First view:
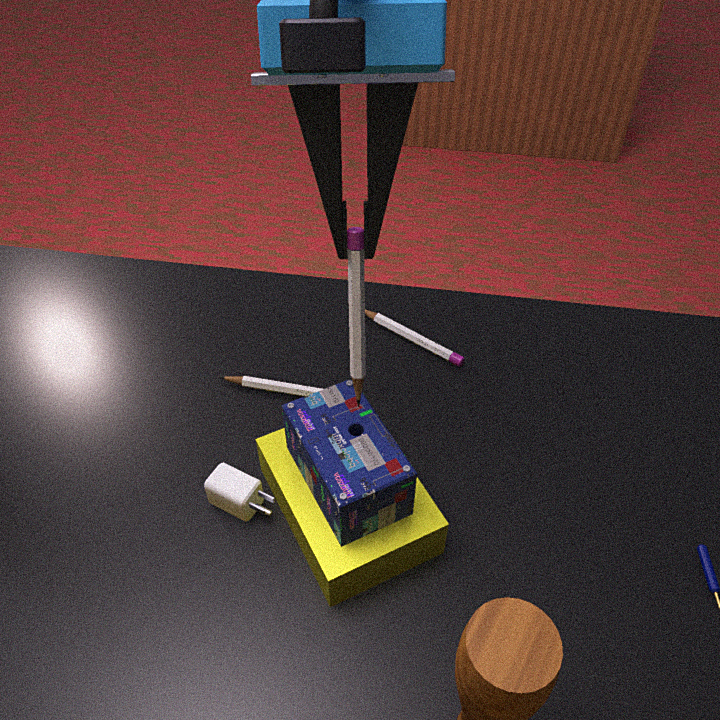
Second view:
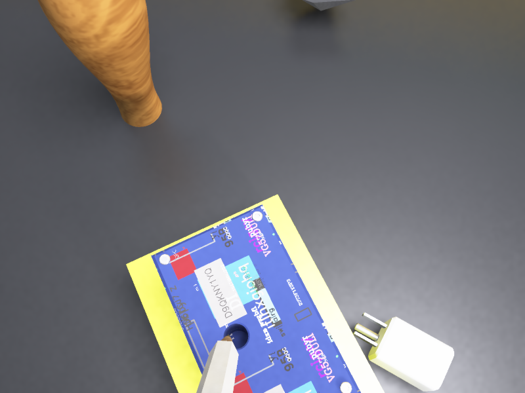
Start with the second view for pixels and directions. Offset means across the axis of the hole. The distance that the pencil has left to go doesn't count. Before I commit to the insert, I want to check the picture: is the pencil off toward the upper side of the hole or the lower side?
It's off toward the lower side in the picture.
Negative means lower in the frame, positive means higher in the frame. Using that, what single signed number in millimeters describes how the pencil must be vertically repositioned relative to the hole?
+2.6 mm
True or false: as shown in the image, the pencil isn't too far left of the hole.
False
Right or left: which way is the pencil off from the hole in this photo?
It's off to the left.
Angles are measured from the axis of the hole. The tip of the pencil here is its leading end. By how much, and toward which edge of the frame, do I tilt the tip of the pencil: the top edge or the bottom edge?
20.9° toward the bottom edge
